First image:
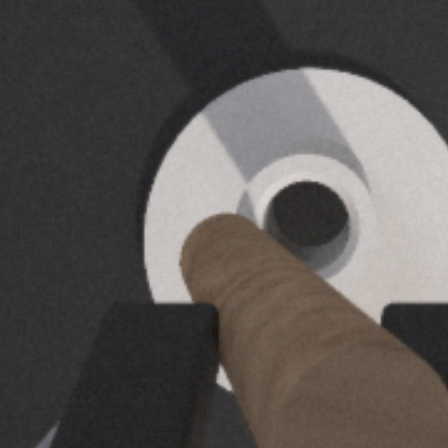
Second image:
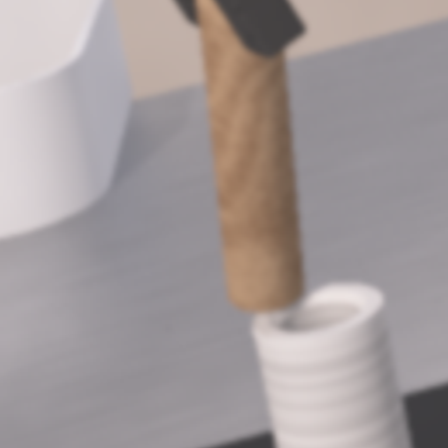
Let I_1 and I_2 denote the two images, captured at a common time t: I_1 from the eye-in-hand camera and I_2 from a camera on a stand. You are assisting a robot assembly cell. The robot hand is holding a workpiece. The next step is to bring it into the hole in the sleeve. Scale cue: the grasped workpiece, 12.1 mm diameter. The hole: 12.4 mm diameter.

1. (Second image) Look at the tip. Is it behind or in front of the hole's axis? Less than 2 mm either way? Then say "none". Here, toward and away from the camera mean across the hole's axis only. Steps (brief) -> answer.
Tip at (266, 290), hole at (317, 311)
Gap along the axis ≈ 1.6 mm
Pushed straight in, it lands at (268, 299)
Its miss has a component of 21.9 px away from the viewer
Scale that way ≈ 2.38 px/mm
Offset = 21.9 / 2.38 = 9.2 mm
Answer: behind
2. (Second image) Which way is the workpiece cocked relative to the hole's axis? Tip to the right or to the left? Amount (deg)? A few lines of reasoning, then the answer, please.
Tip at (266, 290)
30 mm back along its center line: (250, 121)
If it were straight, that would be at (229, 107)
The difference has a component of 17.7 px to the right
At about 6.72 px/mm, that's 17.7 / 6.72 = 2.6 mm
Its rear end leans asin(2.6 / 30) = 5° that way, so its tip points to the left
Answer: left, 5°
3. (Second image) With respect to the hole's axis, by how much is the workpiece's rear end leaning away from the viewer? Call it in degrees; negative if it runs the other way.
-13
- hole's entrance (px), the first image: (305, 227)
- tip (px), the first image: (224, 258)
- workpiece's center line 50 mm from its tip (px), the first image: (296, 352)
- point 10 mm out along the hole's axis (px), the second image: (305, 249)
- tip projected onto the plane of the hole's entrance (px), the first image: (226, 256)
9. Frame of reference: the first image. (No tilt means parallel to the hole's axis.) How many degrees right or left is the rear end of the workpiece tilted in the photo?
14° right.
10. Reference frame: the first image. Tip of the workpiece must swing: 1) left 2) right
2
